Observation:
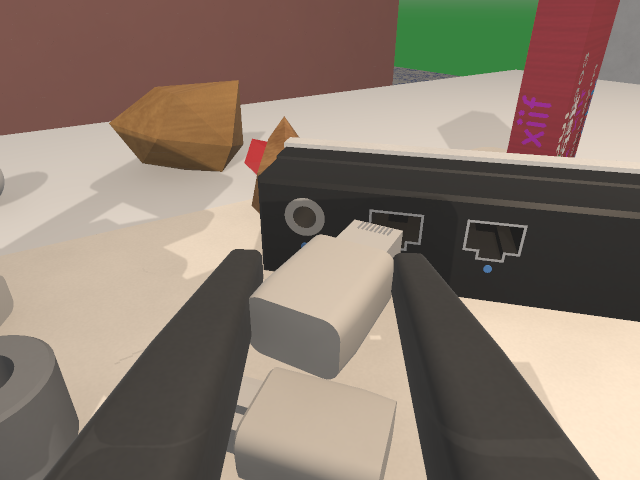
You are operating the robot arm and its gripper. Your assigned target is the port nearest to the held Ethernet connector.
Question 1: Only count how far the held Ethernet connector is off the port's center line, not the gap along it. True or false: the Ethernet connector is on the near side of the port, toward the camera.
True

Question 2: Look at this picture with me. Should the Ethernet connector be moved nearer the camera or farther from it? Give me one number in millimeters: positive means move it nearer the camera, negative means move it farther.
-1.0 mm

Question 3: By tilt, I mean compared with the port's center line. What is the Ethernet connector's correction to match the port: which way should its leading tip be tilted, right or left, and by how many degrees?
Left, 14 degrees

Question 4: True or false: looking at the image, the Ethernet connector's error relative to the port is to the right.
False
